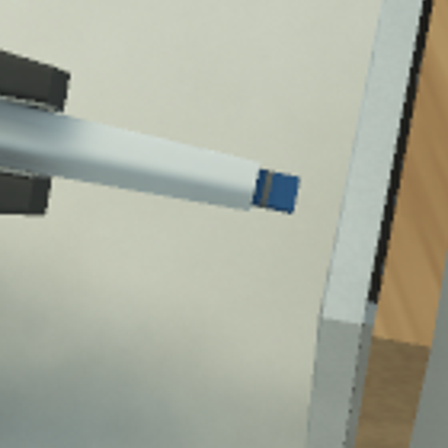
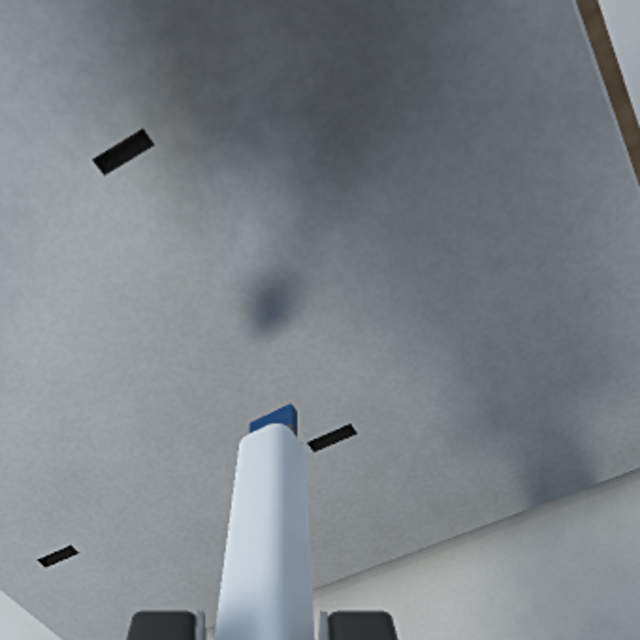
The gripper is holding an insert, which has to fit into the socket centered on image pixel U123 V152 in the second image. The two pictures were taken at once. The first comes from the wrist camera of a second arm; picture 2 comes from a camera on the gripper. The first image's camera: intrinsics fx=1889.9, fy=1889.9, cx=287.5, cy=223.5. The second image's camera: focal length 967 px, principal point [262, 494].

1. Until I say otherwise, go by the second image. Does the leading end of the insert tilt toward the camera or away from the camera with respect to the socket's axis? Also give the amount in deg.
4° away
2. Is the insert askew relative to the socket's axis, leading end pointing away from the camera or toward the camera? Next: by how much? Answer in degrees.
4° away
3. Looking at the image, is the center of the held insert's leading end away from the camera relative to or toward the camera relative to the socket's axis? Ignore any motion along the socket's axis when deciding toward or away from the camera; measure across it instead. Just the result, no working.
away
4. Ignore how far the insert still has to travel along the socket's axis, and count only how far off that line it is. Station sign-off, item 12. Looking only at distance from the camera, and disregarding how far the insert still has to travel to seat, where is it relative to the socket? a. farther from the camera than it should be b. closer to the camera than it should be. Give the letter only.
a
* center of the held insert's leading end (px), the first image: [296, 195]
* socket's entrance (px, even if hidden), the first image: [370, 89]
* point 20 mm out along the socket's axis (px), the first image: [232, 64]
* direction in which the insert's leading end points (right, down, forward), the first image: [0.98, 0.21, 0.01]
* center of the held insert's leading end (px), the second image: [273, 416]
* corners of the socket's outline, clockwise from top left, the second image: [91, 159], [143, 128], [155, 145], [104, 176]
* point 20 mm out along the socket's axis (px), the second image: [102, 248]
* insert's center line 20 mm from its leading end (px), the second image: [269, 524]
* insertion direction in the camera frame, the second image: [0.00, -0.71, 0.70]
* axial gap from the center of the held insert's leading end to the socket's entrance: 10 mm
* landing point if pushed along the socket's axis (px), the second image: [272, 369]
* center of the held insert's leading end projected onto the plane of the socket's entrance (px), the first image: [356, 206]
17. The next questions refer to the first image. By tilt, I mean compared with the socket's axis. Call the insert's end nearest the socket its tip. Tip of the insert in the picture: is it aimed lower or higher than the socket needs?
lower
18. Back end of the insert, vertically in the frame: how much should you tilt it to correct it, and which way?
2°, down
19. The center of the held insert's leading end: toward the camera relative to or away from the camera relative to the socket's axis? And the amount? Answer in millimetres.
30 mm away
